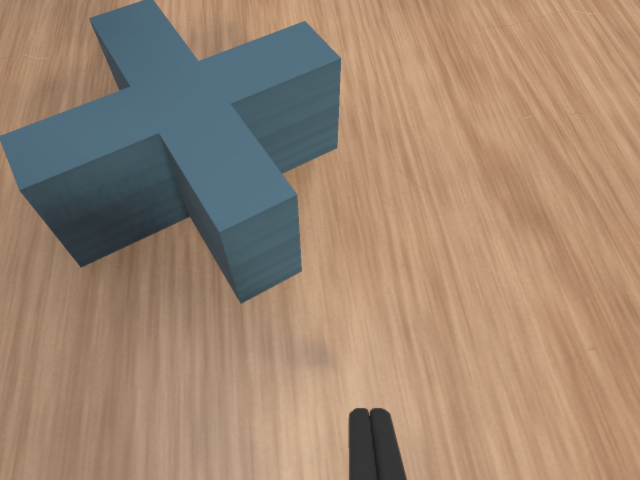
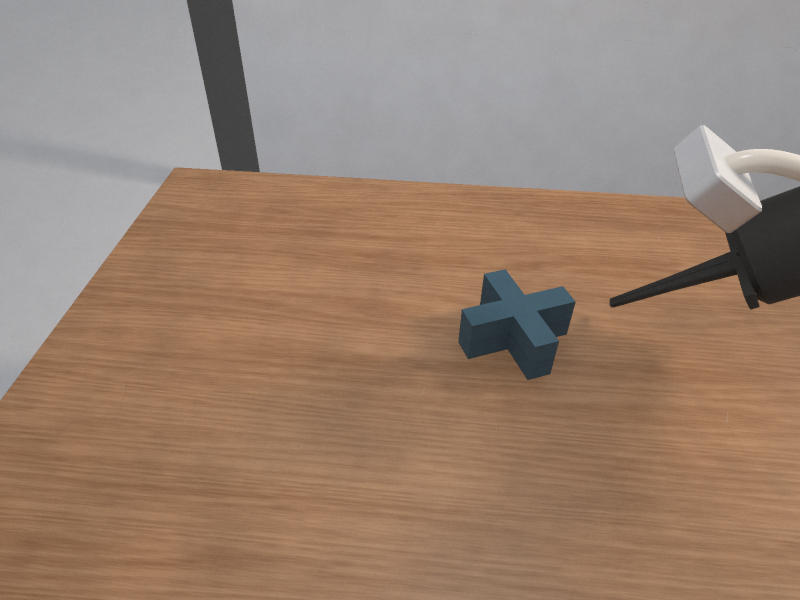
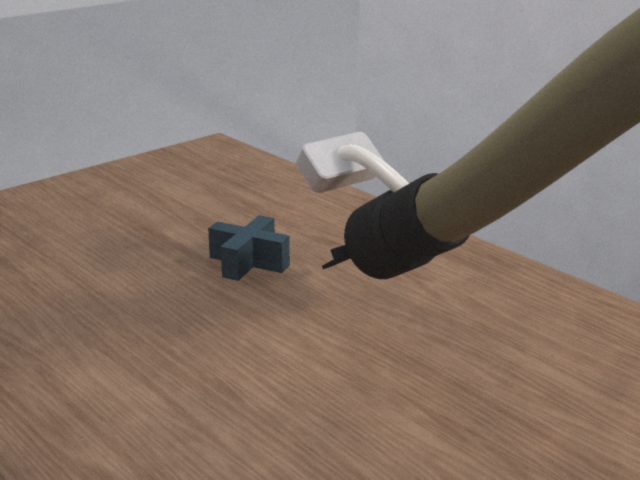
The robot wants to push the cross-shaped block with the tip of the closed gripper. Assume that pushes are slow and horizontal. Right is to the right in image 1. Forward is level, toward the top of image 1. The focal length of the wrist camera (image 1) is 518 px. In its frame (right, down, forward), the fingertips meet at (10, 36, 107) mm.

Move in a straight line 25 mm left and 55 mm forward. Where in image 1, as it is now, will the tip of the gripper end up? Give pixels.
(264, 198)

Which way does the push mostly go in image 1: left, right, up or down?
up

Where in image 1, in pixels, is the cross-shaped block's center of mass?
(194, 143)

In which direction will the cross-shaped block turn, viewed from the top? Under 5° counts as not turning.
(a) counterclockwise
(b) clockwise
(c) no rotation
a

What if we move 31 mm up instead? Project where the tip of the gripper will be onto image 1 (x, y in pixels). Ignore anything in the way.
(385, 365)

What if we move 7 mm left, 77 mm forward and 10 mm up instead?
(332, 113)

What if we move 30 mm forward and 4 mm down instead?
(361, 291)
